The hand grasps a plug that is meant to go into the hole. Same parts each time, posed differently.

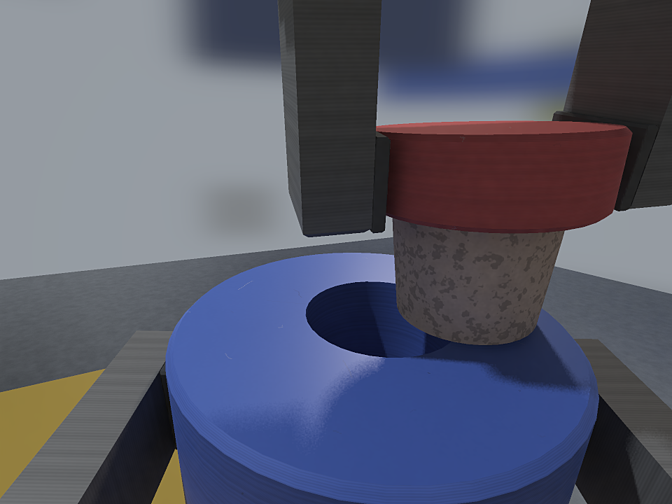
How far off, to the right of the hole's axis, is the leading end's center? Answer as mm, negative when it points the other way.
18.0
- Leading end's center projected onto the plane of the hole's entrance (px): (462, 310)
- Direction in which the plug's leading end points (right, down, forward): [0.03, 0.93, 0.36]
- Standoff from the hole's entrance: 0.9 mm

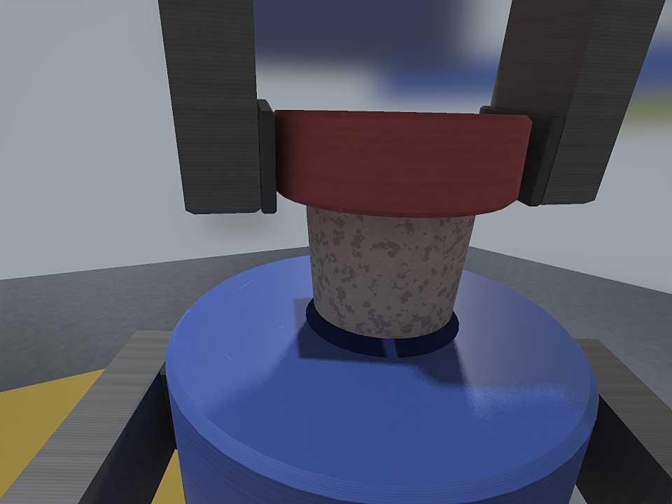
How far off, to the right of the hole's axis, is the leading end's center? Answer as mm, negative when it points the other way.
0.0
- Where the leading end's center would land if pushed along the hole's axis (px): (380, 312)
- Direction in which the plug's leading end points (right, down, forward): [-0.02, 0.94, 0.34]
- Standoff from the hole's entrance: 2.9 mm

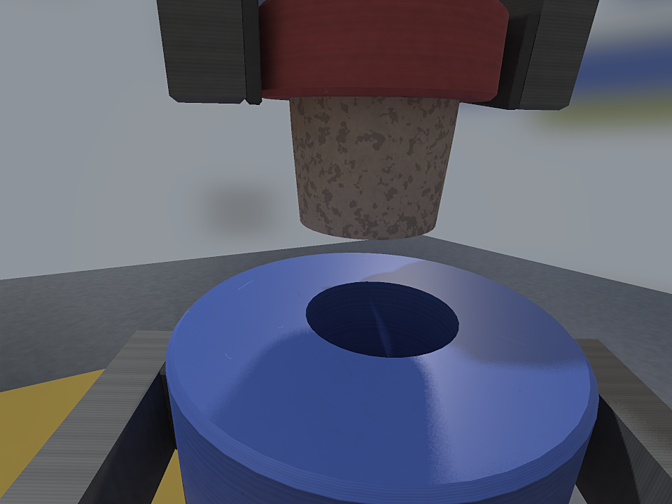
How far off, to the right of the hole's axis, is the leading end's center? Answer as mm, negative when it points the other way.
-4.4
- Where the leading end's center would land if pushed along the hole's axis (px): (362, 297)
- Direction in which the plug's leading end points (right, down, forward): [-0.02, 0.94, 0.34]
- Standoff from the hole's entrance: 19.8 mm

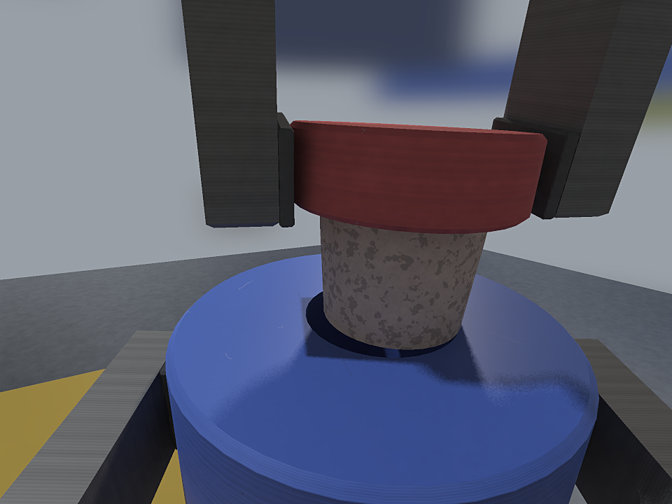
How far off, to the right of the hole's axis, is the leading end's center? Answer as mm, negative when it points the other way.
2.2
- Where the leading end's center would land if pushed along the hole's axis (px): (390, 312)
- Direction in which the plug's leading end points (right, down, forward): [-0.05, 0.94, 0.34]
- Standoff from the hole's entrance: 0.5 mm

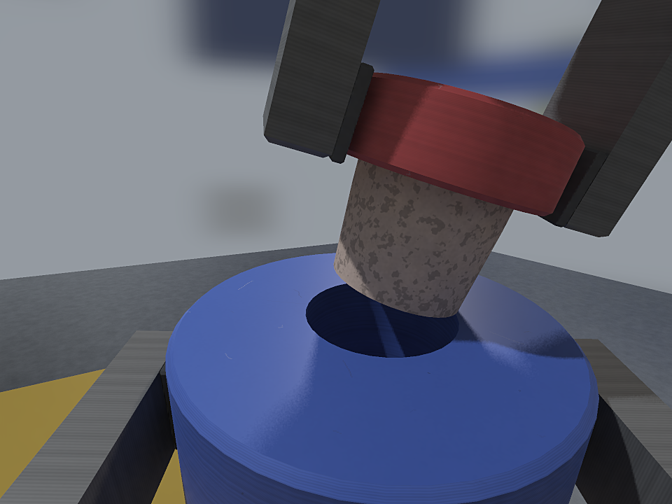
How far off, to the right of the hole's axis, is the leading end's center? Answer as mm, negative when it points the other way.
2.8
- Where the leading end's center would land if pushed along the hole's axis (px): (393, 302)
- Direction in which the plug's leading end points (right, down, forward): [-0.29, 0.91, 0.30]
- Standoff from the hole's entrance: 5.2 mm

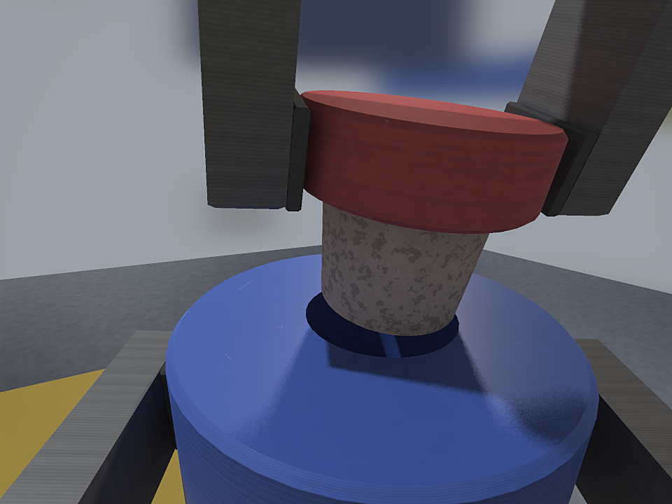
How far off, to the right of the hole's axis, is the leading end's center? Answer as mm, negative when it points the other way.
1.2
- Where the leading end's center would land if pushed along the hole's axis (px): (386, 308)
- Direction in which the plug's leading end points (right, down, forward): [-0.11, 0.88, 0.45]
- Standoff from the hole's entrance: 4.3 mm

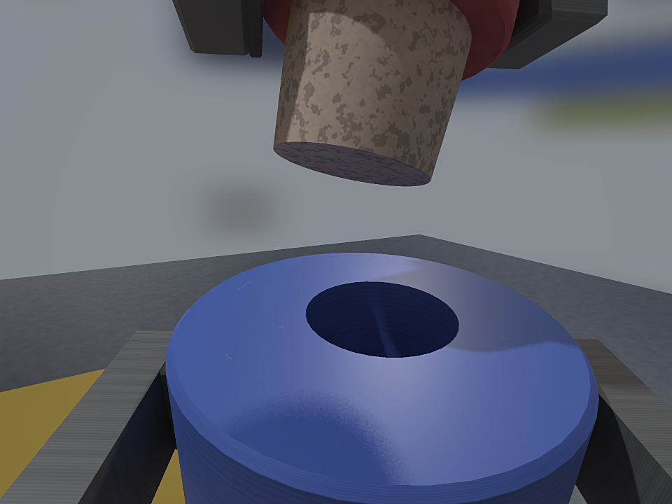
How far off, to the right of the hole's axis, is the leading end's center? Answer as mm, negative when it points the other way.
-7.8
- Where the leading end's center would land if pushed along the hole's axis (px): (345, 316)
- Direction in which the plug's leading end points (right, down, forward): [-0.20, 0.98, 0.04]
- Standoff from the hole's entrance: 32.5 mm

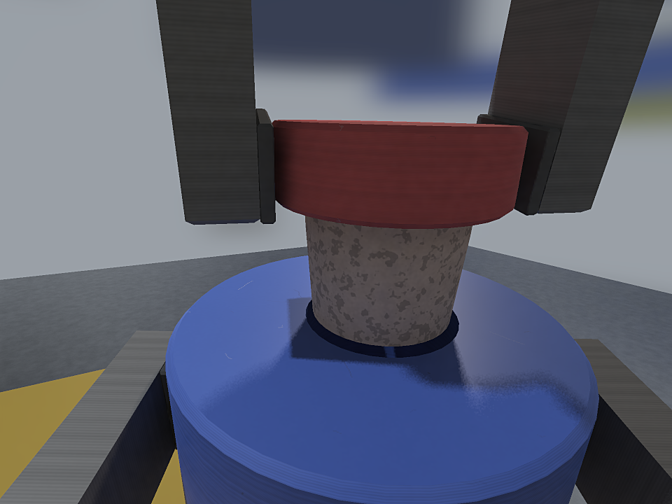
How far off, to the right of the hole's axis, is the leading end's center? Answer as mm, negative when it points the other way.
-0.2
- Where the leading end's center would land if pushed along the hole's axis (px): (379, 312)
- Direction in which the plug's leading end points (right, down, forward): [-0.02, 0.94, 0.34]
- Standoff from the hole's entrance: 1.1 mm
